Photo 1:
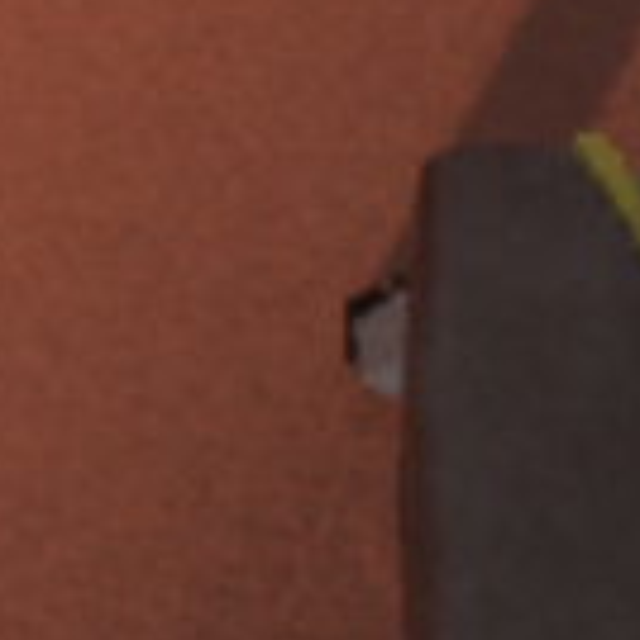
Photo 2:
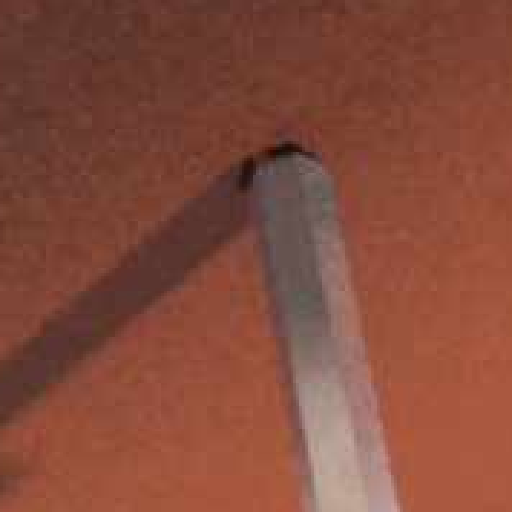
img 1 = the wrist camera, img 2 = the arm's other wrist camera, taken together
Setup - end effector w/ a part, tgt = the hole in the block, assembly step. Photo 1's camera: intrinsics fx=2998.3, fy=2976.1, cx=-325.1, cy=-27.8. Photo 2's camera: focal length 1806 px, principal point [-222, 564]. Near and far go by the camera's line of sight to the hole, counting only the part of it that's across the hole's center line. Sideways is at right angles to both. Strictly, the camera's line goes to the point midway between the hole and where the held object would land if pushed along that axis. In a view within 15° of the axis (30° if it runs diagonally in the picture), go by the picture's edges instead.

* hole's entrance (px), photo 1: [399, 331]
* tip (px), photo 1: [406, 350]
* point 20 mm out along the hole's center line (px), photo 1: [508, 282]
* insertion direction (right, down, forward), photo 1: [0.00, 0.22, 0.97]
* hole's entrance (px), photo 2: [277, 172]
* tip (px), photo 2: [286, 178]
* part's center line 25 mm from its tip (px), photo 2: [342, 470]
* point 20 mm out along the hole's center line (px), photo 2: [320, 397]
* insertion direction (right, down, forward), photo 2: [0.00, -0.86, 0.51]
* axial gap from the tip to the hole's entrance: 1.6 mm
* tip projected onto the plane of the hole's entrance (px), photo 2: [282, 161]
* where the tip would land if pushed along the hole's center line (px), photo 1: [398, 353]
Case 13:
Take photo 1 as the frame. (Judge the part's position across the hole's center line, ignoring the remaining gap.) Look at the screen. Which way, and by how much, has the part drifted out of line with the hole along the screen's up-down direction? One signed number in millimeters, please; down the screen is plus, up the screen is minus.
+1.1 mm
